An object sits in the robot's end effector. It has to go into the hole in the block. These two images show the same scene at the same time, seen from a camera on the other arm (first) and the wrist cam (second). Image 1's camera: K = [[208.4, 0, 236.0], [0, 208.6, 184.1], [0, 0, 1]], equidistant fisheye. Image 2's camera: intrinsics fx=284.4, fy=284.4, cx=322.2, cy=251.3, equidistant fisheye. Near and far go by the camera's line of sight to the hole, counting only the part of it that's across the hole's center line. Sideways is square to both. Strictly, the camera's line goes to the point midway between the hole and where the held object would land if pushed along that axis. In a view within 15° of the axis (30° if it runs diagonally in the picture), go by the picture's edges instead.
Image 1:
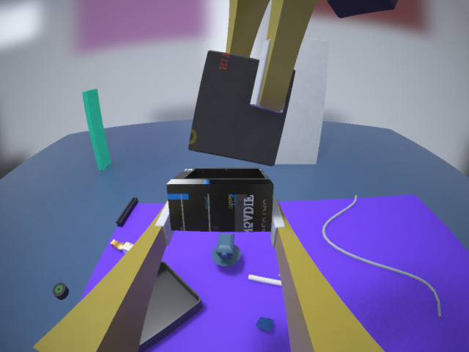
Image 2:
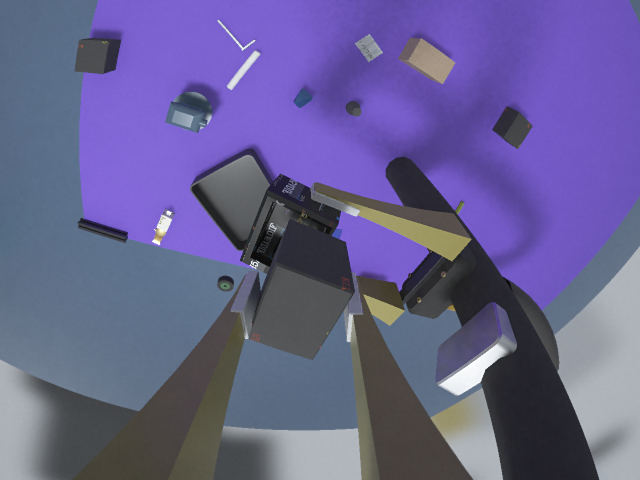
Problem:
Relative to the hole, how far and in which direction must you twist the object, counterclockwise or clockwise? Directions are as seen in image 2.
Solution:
Twist it 2.5° clockwise.
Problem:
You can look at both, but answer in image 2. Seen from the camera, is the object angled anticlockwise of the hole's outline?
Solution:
Yes
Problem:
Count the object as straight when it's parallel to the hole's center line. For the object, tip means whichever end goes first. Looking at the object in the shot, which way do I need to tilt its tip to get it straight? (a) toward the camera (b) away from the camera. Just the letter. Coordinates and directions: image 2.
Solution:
a
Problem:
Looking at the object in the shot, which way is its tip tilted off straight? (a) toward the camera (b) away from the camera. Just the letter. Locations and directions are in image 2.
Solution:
b
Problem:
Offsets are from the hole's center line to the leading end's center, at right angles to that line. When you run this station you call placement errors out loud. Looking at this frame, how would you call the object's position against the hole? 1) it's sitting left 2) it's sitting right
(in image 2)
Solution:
2
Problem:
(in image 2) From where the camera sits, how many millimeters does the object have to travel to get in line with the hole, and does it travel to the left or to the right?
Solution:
14 mm, to the left
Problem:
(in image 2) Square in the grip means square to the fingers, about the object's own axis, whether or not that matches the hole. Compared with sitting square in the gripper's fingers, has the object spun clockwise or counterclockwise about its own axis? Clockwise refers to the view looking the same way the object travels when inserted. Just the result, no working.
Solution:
clockwise
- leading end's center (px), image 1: (230,153)
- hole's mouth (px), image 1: (225,172)
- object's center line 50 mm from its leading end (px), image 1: (248,70)
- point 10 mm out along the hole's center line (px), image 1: (225,157)
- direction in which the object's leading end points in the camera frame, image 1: [-0.20, 0.94, 0.29]
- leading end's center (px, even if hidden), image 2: (303,262)
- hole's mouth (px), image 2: (286,244)
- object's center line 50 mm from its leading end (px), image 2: (296,314)
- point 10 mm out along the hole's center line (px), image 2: (282,253)
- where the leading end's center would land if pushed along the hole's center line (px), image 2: (307,249)
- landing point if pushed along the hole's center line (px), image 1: (231,176)
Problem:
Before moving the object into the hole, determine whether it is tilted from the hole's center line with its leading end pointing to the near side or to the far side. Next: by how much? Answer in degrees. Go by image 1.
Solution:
far side, 4.2°
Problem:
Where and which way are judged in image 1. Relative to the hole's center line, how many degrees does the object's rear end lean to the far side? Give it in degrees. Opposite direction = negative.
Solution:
-4.2
